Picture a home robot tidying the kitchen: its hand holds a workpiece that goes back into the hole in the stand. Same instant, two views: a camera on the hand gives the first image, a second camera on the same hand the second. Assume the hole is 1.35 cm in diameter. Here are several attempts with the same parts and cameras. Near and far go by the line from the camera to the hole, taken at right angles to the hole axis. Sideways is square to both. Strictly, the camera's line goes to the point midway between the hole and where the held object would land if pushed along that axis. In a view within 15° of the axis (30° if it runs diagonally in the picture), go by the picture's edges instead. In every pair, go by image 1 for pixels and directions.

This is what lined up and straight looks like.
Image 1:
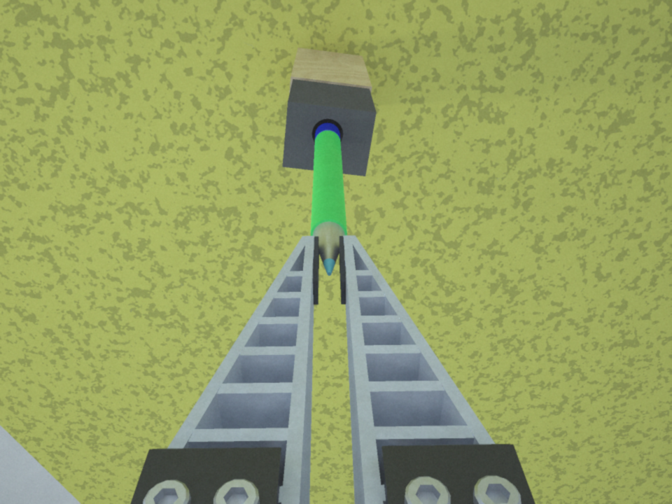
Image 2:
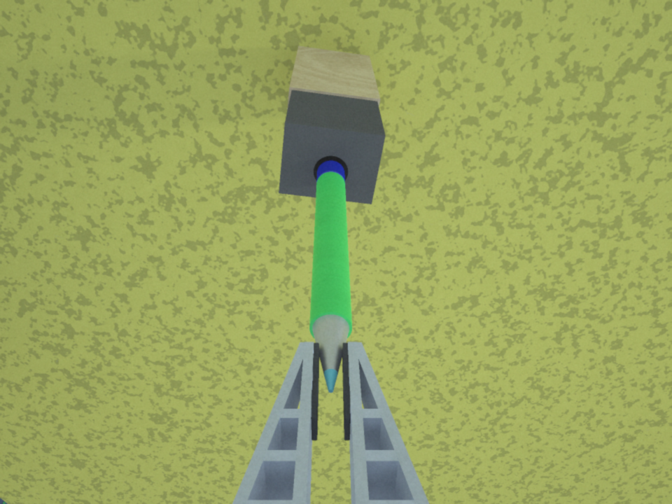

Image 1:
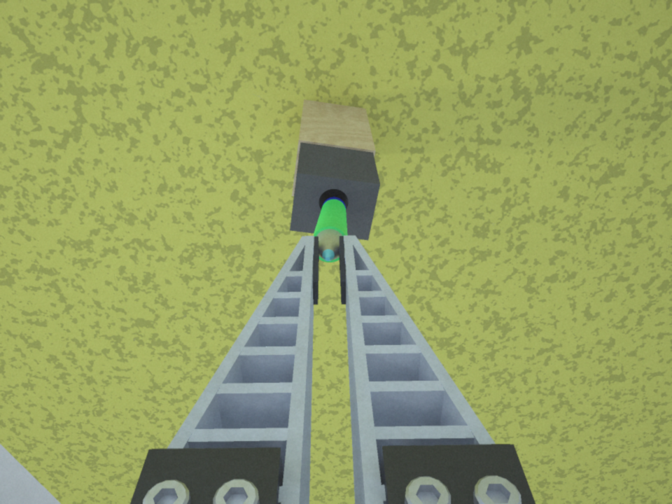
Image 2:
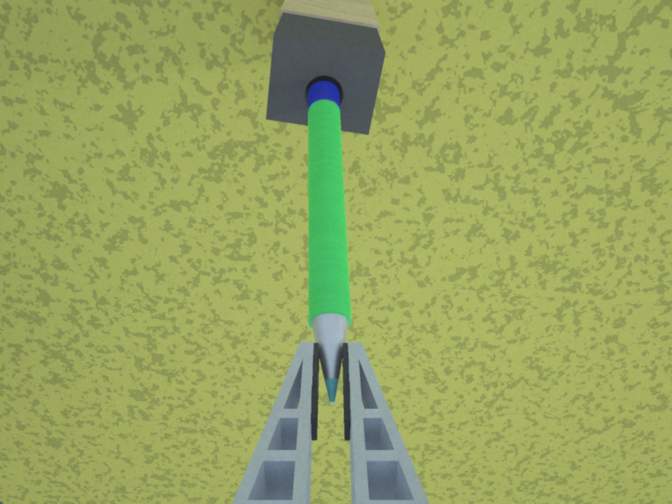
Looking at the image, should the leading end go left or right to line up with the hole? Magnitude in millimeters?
Left, 0.1 mm
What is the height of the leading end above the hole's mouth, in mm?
2.7 mm

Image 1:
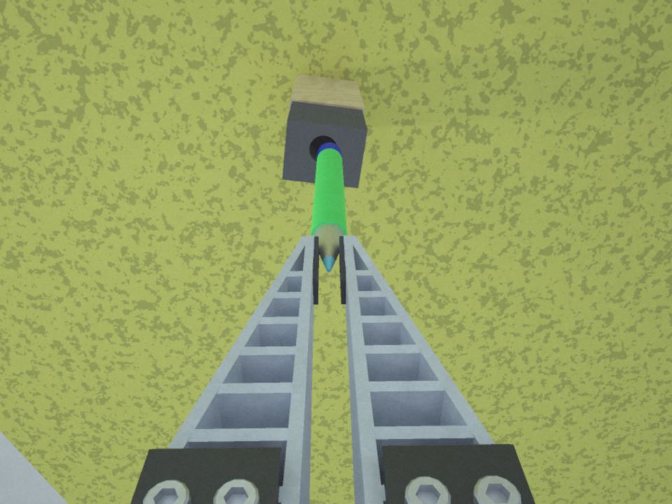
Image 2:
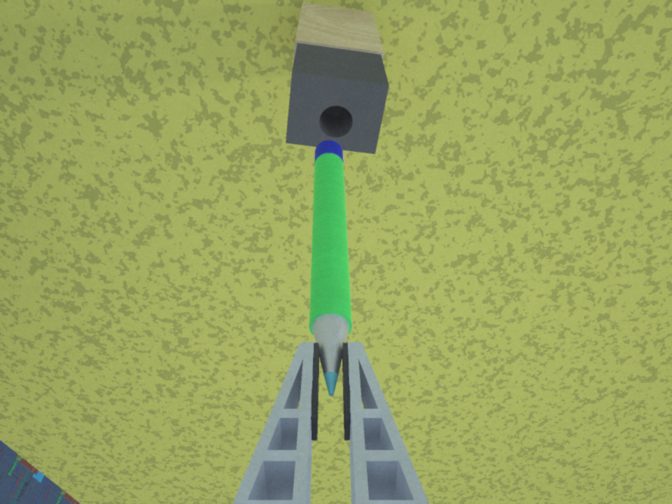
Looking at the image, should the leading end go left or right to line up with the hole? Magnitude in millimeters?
Left, 2.8 mm
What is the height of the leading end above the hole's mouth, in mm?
19.1 mm

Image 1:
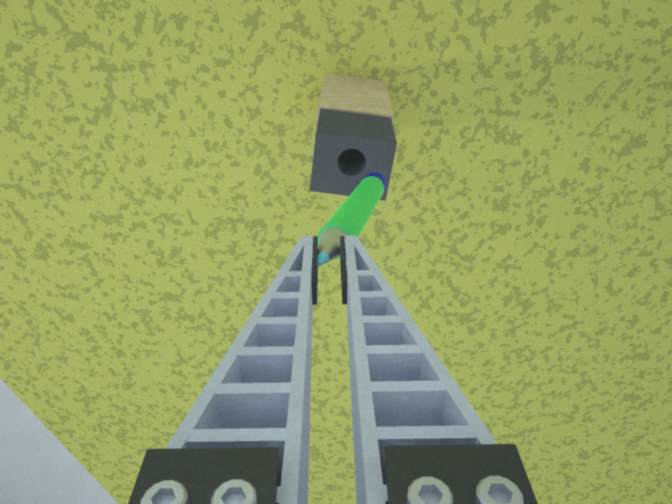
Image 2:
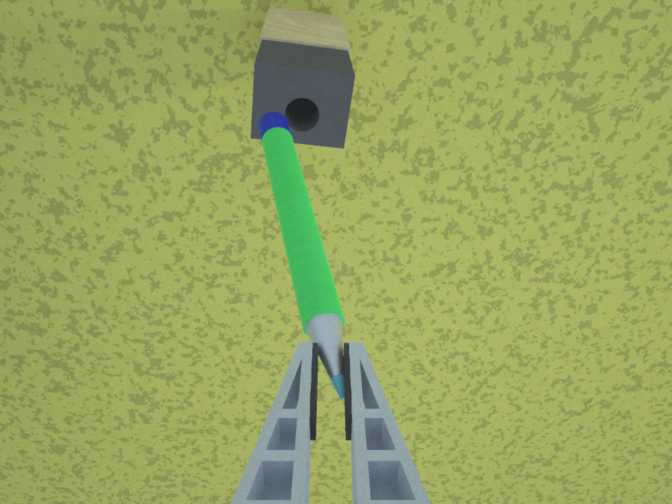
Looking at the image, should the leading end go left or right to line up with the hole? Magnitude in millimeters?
Left, 10.1 mm
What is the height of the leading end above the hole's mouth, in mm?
17.7 mm

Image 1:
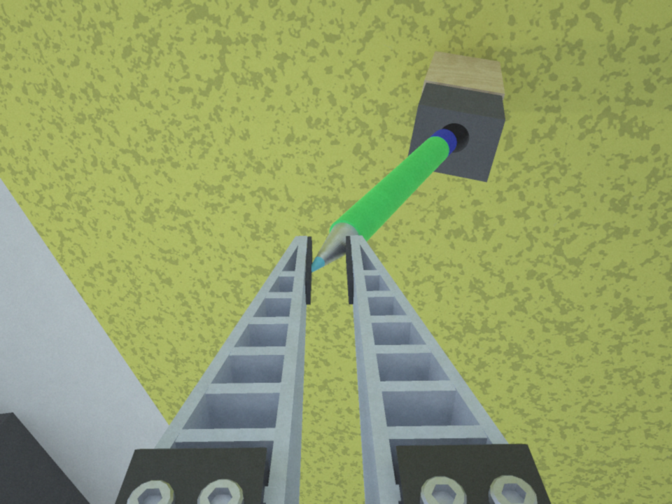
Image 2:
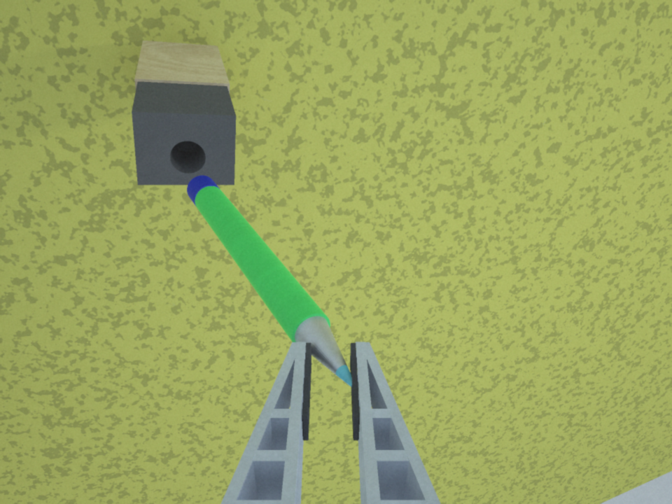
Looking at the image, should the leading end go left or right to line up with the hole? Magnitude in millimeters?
Right, 3.5 mm
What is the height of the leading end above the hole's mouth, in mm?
18.4 mm

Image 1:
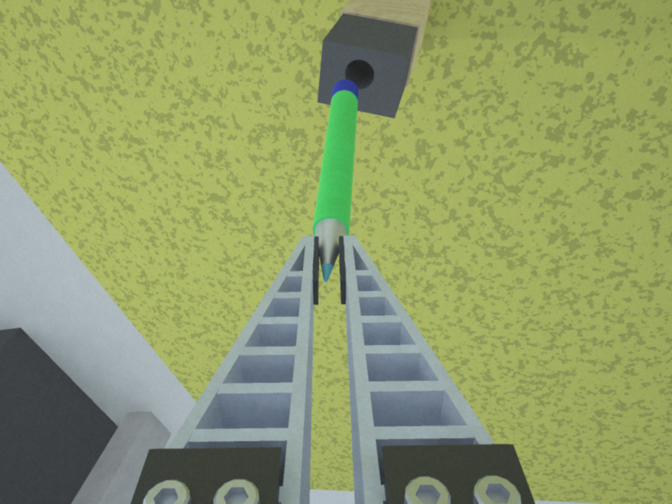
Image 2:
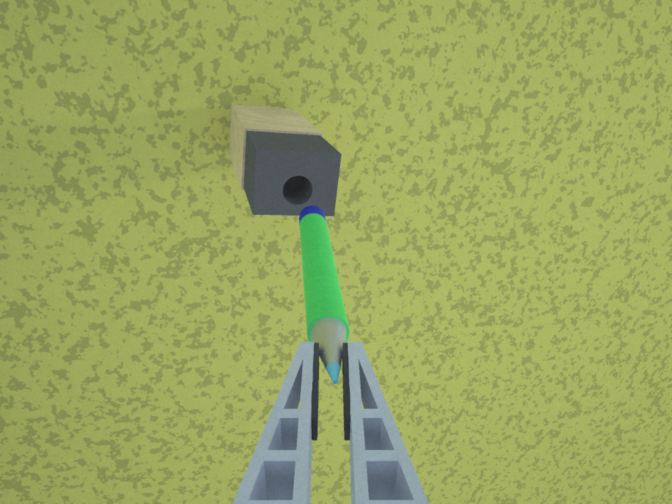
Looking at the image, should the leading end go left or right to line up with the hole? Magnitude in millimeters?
Right, 2.0 mm
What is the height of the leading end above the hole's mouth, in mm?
26.1 mm
